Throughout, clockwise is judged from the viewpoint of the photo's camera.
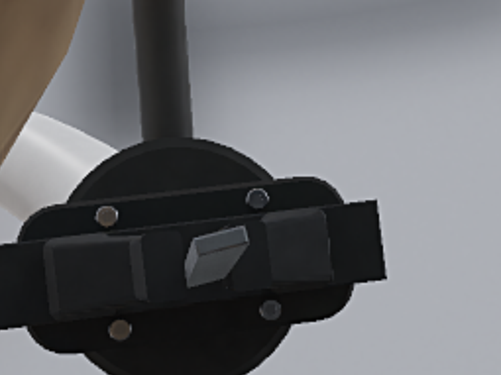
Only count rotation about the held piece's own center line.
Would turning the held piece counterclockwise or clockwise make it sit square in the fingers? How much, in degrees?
8 degrees clockwise
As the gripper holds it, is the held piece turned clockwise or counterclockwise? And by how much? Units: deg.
8 degrees counterclockwise
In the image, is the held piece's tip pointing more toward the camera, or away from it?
Toward
